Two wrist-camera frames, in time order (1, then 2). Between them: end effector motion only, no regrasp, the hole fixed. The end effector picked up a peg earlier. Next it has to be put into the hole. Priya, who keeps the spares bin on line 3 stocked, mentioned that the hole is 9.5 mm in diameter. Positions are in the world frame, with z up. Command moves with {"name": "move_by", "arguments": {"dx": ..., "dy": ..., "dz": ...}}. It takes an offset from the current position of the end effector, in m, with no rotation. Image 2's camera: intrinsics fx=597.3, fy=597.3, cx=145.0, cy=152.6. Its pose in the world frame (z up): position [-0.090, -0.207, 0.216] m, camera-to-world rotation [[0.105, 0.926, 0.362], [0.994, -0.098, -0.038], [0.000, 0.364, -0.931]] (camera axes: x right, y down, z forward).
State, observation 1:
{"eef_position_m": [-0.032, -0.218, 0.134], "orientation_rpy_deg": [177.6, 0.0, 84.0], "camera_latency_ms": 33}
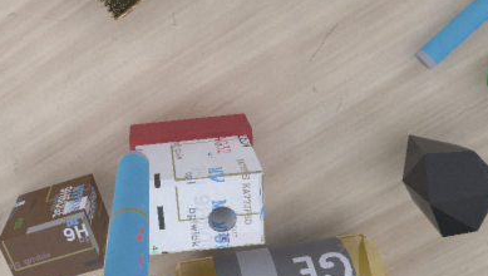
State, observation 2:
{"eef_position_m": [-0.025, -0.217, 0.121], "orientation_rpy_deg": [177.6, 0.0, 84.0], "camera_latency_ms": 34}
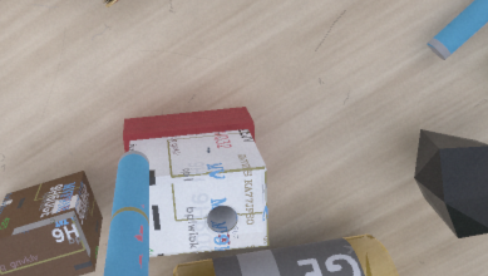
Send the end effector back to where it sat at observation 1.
{"name": "move_by", "arguments": {"dx": -0.007, "dy": -0.001, "dz": 0.013}}
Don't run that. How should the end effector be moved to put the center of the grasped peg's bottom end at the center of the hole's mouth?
{"name": "move_by", "arguments": {"dx": 0.025, "dy": 0.024, "dz": -0.010}}
